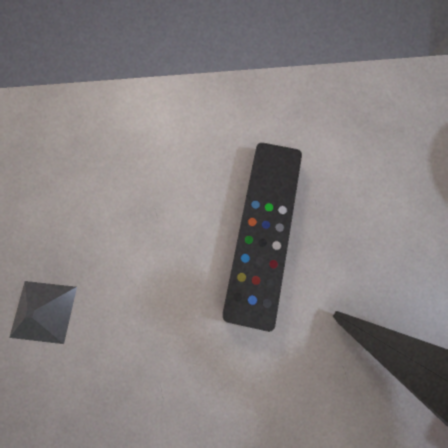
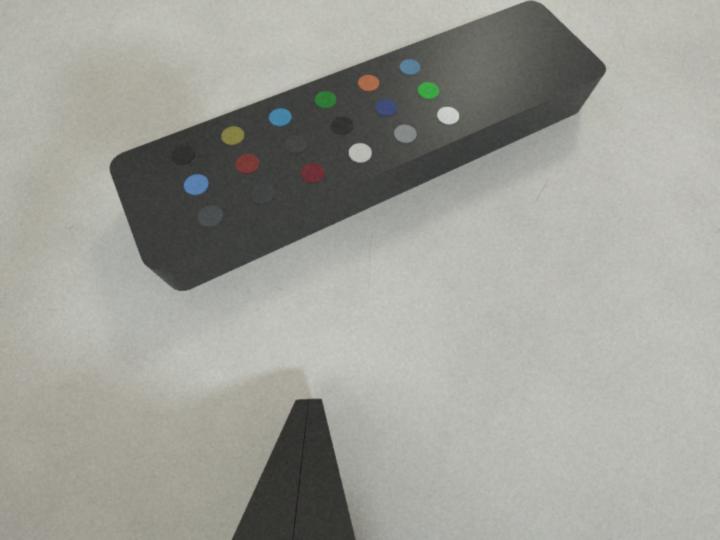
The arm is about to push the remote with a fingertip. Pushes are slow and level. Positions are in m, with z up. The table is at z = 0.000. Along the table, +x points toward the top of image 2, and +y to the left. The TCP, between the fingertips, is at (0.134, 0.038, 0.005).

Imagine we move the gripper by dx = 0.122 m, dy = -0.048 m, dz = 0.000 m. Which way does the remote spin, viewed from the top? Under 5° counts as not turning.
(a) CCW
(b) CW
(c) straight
a
